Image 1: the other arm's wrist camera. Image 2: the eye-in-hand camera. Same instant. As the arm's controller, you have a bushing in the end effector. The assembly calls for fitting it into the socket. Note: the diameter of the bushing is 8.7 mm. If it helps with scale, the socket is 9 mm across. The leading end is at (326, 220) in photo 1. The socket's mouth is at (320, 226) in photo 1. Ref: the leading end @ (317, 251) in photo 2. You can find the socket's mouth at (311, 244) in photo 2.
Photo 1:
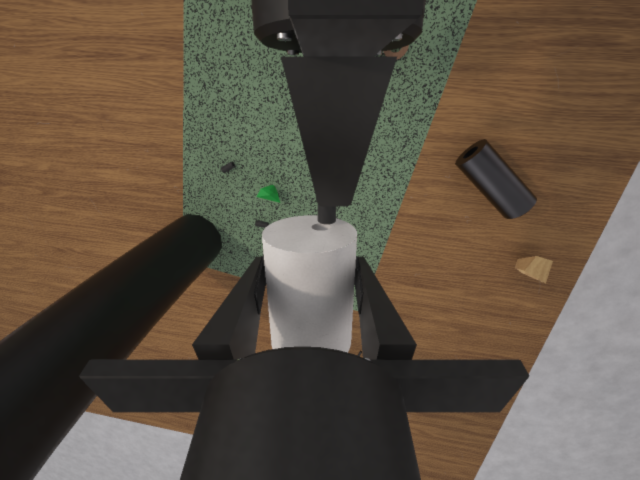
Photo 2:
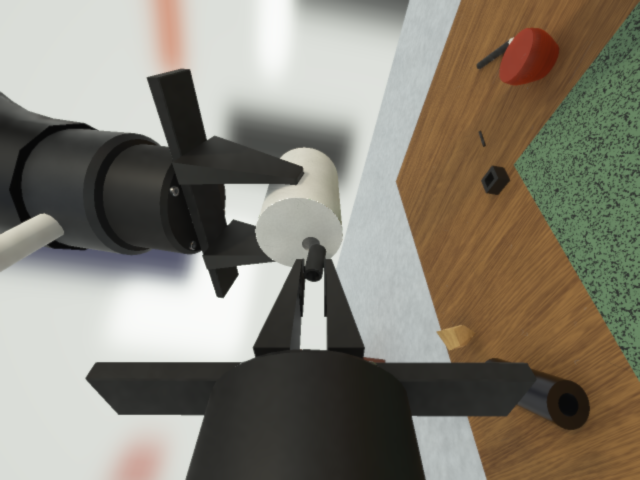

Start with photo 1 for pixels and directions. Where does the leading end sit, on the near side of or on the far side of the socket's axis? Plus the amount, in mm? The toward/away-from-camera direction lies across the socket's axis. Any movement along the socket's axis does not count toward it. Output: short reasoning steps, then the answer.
Photo 1: leading end at (326, 220), socket at (320, 226)
Photo 2: leading end at (317, 251), socket at (311, 244)
Let g be the gap along the axis, d the offset away from photo 1's camera, and s the offset to the right in photo 1
s ≈ 2.7 mm
In photo 1 it looks 3.1 mm out along the axis: 0.93 g + 0.38 d = 3.1
In photo 2 it looks 3.5 mm across the axis (right is positive): 1.0 d + 0.06 s = 3.5
Solving: g = 2.0 mm, d = 3.3 mm
=> far side, 3.3 mm
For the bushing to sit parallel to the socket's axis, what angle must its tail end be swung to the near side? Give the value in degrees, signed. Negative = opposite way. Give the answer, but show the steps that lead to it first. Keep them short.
If it were straight, the bushing would be seen about 69° from end-on
It's seen about 63° from end-on
Its tail end leans 69 - 63 = 6° to the near side, so its leading end points to the far side
=> -6
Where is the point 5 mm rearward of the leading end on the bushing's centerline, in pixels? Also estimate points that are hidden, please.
(326, 210)
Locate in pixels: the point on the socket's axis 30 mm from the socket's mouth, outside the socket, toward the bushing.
(321, 161)
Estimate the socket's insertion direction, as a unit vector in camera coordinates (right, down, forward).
[0.00, 0.91, 0.42]
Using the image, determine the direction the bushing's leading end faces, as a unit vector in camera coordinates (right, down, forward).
[0.00, 0.86, 0.51]
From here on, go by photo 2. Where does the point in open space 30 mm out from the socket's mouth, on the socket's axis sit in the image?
(308, 288)
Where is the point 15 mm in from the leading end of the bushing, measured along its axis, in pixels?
(313, 271)
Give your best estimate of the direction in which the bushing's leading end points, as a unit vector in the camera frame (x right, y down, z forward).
[0.12, -0.60, 0.79]
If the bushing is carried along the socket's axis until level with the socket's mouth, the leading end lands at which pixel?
(317, 248)
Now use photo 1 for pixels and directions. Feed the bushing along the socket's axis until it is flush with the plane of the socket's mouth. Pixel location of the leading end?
(326, 224)
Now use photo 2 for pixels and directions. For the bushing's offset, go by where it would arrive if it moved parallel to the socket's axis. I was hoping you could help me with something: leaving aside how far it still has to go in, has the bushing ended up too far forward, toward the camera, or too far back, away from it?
back
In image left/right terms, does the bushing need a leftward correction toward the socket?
Yes
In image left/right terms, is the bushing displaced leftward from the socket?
No
